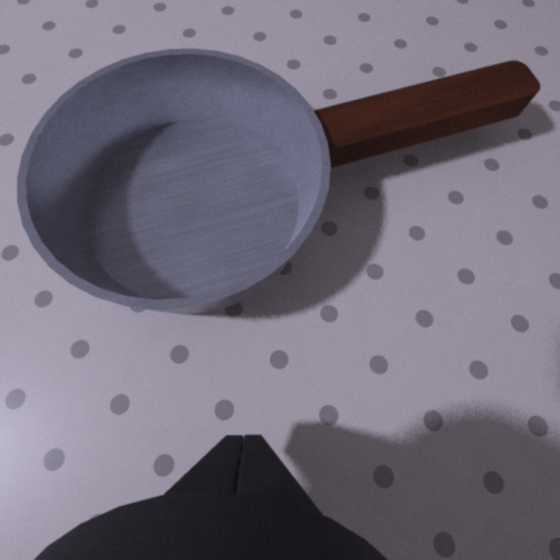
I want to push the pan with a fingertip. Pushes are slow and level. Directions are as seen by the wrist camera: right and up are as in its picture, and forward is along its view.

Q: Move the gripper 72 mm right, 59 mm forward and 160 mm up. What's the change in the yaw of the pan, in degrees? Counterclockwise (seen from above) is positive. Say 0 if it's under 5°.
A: 20

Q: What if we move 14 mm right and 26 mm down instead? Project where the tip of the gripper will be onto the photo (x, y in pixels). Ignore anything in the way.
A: (286, 527)

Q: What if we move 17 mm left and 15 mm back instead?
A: (182, 472)

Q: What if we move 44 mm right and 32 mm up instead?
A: (375, 354)

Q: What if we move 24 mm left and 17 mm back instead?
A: (156, 475)
